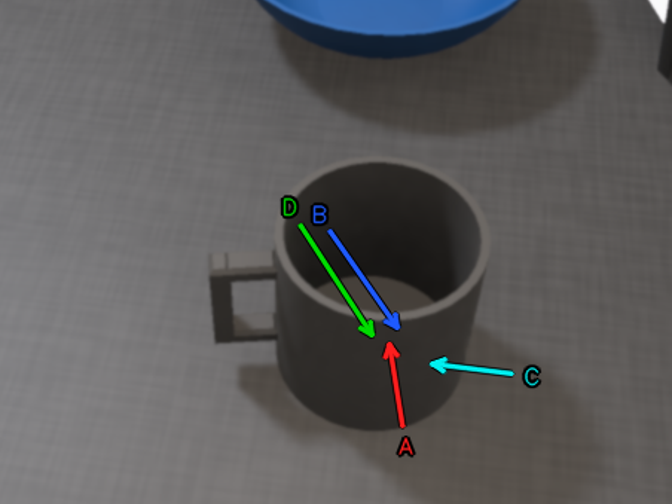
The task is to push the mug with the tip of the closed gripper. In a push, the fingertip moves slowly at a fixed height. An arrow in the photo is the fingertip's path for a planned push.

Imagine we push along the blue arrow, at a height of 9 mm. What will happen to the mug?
It slides, and turns clockwise by about 20° (seen from above).

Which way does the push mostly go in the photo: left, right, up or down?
down

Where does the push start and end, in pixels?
From (330, 231) to (397, 327)
